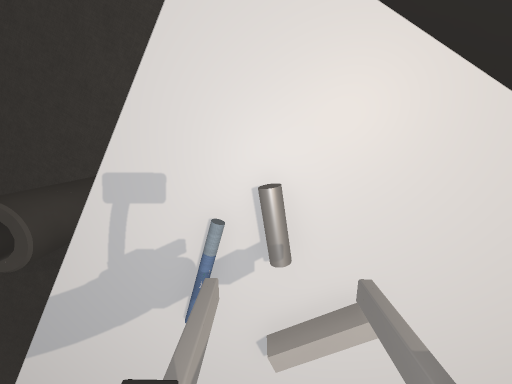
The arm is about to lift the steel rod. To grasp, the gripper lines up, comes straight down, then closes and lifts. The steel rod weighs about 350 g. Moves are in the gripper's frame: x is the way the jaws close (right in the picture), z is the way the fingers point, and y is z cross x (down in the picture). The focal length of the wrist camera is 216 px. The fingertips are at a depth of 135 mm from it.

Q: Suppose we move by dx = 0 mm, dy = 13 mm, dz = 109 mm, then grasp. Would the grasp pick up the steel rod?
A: Yes

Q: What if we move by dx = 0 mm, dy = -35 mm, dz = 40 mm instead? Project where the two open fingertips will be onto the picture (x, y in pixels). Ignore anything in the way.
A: (226, 216) and (339, 216)

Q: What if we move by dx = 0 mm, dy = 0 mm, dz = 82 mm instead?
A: (234, 235) and (321, 235)
